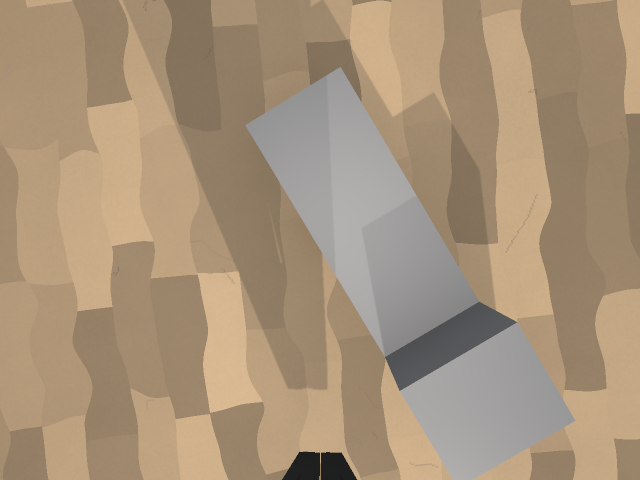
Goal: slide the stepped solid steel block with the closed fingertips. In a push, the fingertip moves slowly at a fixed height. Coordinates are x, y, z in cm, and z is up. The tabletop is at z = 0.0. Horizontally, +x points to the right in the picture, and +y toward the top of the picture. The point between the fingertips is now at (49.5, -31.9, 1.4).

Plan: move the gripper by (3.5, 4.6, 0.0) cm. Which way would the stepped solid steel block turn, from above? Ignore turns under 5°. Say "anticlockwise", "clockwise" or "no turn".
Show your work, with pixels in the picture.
The push goes from (320, 462) to (455, 289).
In the picture, it goes mostly up.
The center of mass is at (404, 284).
The push's line passes right of the center of mass.
Pushing up, right of the center of mass, turns it counterclockwise.
Answer: anticlockwise

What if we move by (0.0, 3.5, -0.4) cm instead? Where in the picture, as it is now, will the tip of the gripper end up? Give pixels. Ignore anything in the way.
(320, 327)
